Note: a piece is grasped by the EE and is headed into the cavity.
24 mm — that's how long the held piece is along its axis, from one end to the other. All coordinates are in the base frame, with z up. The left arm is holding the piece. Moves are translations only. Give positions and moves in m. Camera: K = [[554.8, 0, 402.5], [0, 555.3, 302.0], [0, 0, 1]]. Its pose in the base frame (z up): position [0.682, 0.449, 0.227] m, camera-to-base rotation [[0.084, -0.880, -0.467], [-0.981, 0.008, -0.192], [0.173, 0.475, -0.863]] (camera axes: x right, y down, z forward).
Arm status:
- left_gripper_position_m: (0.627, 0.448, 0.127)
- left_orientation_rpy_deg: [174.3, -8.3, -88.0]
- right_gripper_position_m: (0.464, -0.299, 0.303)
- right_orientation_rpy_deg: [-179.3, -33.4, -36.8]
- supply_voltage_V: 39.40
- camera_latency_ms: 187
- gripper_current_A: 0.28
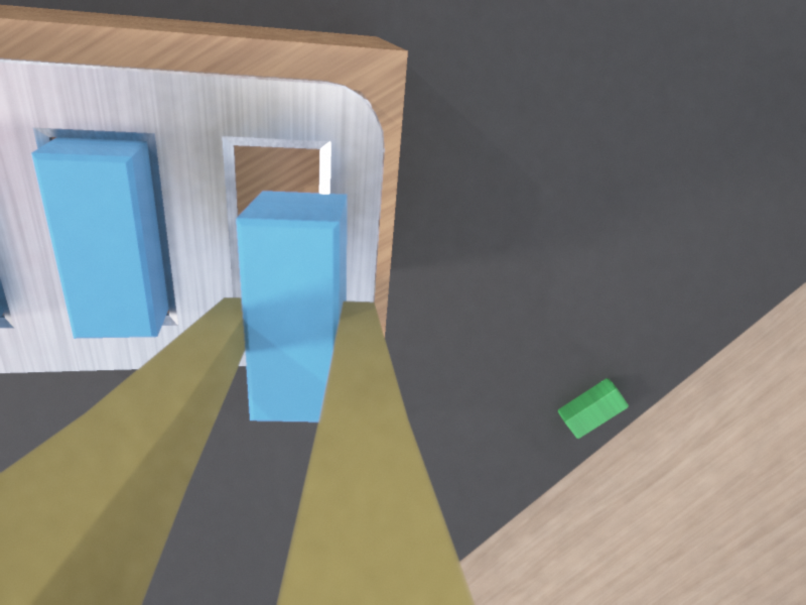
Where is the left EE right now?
(0.627, 0.448, 0.127)
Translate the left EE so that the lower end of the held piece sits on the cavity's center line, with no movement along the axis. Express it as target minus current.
(0.006, 0.006, 0.000)
